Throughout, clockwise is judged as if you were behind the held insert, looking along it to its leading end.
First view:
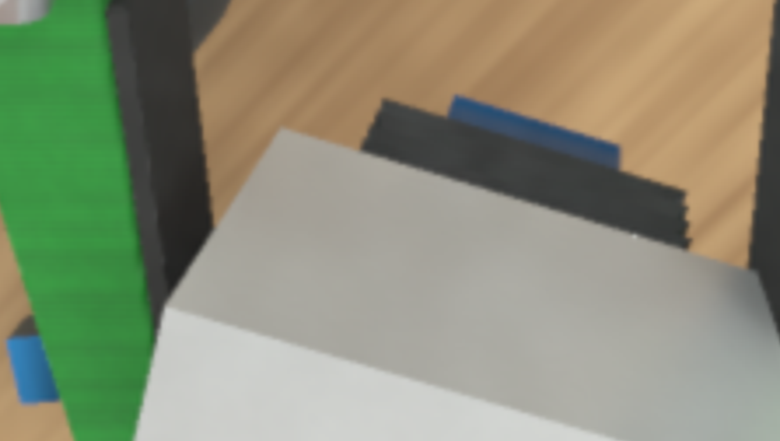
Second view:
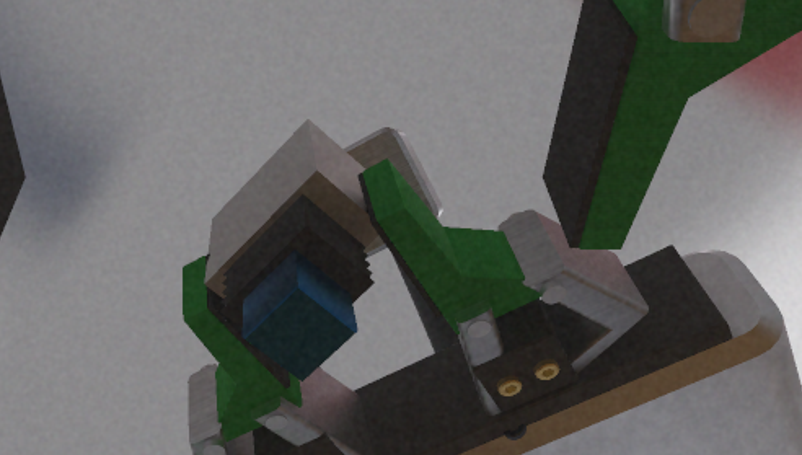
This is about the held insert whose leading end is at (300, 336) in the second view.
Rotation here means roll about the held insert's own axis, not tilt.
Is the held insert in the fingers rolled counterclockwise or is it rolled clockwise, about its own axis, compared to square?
Clockwise

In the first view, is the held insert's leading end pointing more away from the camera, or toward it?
Away

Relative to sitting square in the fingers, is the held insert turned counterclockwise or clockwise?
Clockwise
